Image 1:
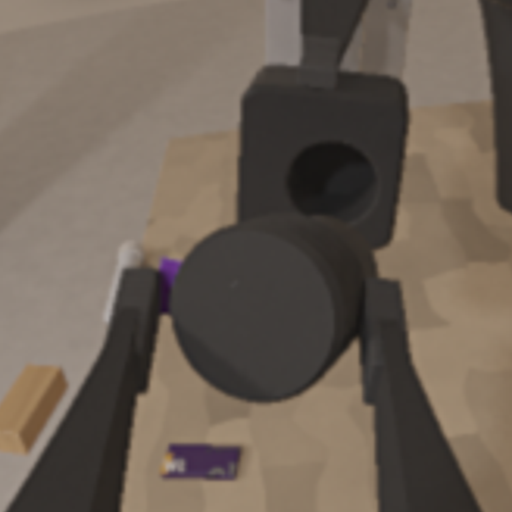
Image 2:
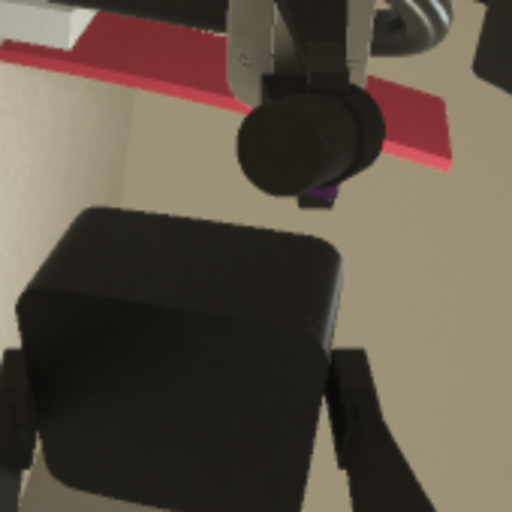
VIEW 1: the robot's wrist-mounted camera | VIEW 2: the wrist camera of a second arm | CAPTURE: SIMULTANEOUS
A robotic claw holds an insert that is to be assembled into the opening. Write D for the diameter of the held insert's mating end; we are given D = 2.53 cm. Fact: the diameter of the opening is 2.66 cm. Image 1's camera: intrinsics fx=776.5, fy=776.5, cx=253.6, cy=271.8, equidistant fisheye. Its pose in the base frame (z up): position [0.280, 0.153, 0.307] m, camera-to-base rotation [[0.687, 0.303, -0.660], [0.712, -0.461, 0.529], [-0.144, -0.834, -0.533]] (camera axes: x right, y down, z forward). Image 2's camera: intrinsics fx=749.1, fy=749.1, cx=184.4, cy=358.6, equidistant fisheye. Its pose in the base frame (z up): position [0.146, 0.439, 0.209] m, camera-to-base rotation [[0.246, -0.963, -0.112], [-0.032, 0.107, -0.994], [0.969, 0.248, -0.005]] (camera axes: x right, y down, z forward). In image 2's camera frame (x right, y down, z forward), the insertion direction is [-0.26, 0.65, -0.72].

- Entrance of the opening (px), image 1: [332, 185]
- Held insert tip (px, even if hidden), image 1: [321, 274]
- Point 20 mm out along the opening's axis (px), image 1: [326, 213]
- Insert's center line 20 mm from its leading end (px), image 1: [294, 290]
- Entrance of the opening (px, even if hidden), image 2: [185, 304]
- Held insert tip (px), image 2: [277, 151]
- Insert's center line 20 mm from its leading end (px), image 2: [309, 139]
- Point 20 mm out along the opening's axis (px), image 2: [210, 247]
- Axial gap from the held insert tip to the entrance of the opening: 65.6 mm
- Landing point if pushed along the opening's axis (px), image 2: [221, 302]
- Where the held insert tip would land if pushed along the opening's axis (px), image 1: [340, 164]

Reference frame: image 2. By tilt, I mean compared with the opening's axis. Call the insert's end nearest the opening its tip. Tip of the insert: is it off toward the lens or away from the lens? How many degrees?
Toward the lens, 7°

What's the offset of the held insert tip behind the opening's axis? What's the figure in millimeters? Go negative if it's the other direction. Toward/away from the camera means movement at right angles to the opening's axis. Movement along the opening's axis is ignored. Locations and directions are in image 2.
-3.5

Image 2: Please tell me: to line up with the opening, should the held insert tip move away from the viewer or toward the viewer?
Away

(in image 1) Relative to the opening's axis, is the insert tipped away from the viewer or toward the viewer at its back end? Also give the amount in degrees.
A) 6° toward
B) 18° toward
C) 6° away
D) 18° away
B
